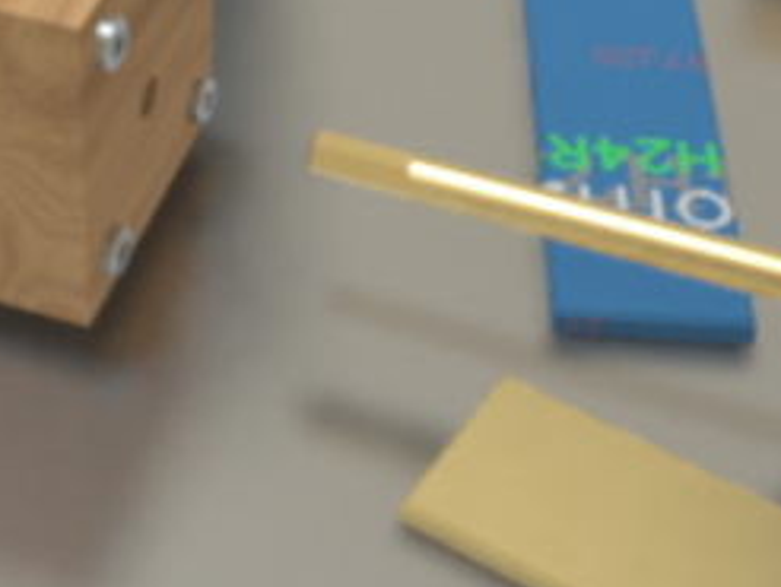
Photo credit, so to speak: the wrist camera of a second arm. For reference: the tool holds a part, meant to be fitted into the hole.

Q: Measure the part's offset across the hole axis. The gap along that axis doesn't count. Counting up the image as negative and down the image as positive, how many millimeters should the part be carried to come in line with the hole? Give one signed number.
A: -1.3 mm
